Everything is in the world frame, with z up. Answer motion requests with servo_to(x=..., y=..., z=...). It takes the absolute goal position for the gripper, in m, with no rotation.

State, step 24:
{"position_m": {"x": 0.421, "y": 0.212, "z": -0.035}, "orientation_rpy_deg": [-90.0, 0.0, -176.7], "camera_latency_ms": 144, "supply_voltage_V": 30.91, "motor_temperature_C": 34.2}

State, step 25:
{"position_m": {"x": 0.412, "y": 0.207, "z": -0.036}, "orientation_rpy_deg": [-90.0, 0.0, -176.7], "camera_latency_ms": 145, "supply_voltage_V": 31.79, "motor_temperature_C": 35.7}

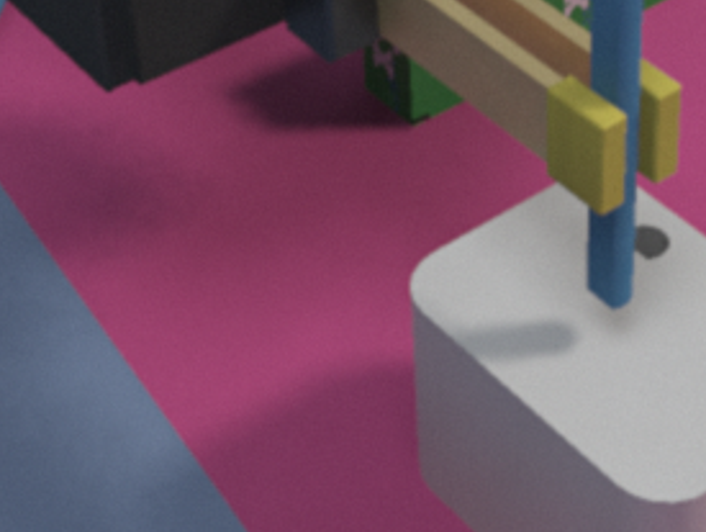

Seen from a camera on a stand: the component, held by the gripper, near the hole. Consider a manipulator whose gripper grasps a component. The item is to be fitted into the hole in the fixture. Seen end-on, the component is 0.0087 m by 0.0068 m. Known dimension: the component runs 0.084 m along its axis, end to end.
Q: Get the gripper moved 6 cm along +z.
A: servo_to(x=0.412, y=0.207, z=0.024)

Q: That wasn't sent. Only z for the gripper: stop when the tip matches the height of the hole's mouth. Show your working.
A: Now at {"x": 0.412, "y": 0.207, "z": -0.036}
Move by {"x": 0.000, "y": 0.000, "z": -0.010}
x: 0.412 + 0.000 = 0.412
y: 0.207 + 0.000 = 0.207
z: -0.036 - 0.010 = -0.046
Answer: servo_to(x=0.412, y=0.207, z=-0.046)
